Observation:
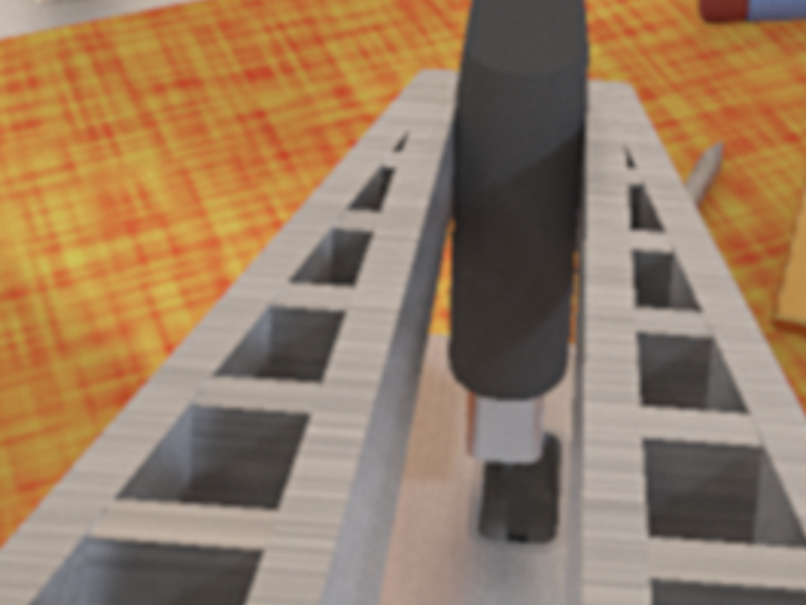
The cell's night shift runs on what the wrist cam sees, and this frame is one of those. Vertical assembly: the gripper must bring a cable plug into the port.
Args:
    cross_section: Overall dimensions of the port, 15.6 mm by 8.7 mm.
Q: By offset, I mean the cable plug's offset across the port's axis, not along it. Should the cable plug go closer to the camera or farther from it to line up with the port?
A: Closer
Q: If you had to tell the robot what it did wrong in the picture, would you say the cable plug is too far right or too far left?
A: I'd say it's too far left.
